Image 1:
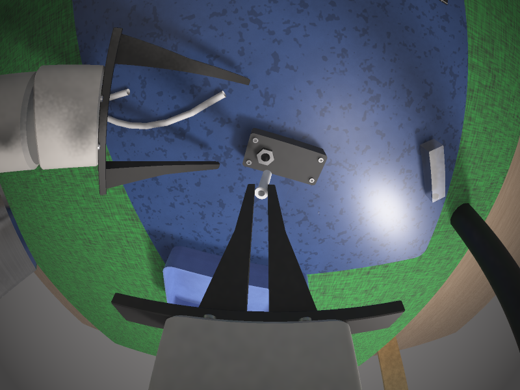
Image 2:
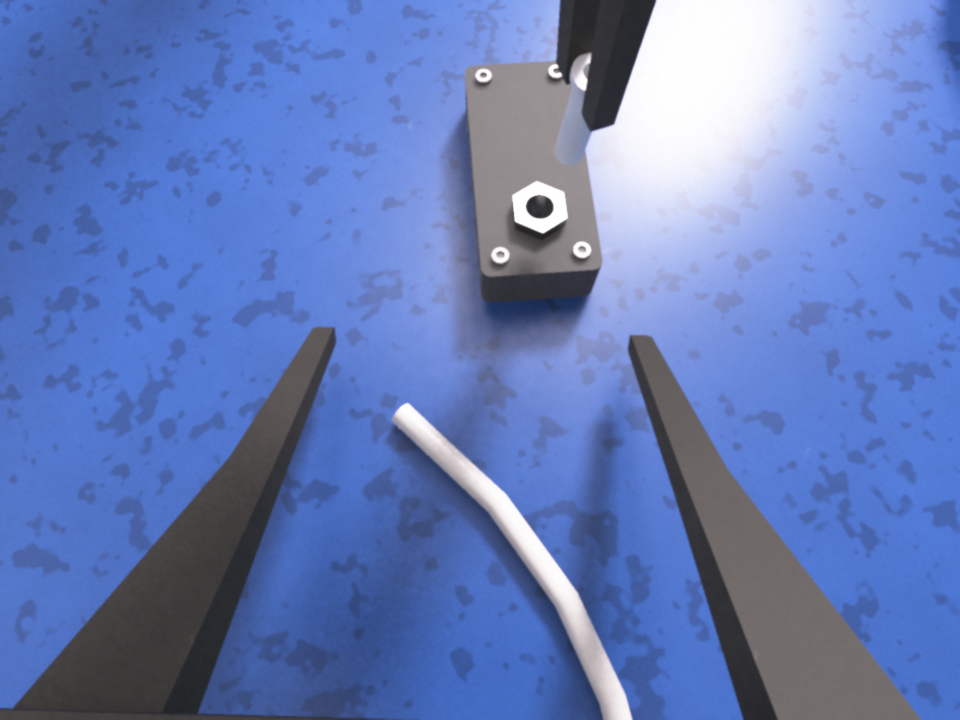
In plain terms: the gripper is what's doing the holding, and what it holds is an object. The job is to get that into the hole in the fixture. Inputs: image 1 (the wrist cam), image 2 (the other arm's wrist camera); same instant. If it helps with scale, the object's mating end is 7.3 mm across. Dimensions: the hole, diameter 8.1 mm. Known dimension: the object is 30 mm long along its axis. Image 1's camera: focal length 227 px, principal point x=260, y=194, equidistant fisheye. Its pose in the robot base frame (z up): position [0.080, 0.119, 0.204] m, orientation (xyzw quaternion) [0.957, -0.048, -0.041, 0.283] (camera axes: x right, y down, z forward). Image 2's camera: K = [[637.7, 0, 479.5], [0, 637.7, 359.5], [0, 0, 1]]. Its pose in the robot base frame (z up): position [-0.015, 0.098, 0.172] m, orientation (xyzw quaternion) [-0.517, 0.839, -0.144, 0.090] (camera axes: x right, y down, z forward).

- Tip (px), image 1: x=267, y=173
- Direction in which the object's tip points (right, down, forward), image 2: [-0.05, 0.23, 0.97]
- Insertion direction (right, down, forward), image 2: [0.00, 0.33, 0.94]
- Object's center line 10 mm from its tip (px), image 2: x=576, y=128
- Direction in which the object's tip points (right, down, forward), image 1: [0.17, -0.55, 0.82]
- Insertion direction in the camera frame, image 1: [0.05, -0.54, 0.84]

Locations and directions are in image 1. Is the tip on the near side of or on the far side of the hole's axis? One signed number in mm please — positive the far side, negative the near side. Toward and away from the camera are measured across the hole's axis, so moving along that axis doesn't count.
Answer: 6.9

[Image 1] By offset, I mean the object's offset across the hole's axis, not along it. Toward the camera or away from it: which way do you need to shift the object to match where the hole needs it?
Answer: Toward
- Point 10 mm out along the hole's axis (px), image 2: x=543, y=185
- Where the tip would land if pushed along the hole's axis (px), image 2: x=560, y=192

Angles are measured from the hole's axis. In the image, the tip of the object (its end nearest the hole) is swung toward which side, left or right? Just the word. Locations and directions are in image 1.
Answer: right

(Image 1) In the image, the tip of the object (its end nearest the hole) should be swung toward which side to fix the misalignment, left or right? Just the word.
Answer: left
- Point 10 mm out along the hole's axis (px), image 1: x=265, y=162
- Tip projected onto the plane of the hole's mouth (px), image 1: x=267, y=164
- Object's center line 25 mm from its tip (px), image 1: x=262, y=189
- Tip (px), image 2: x=568, y=152
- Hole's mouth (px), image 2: x=539, y=206
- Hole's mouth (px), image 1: x=265, y=157
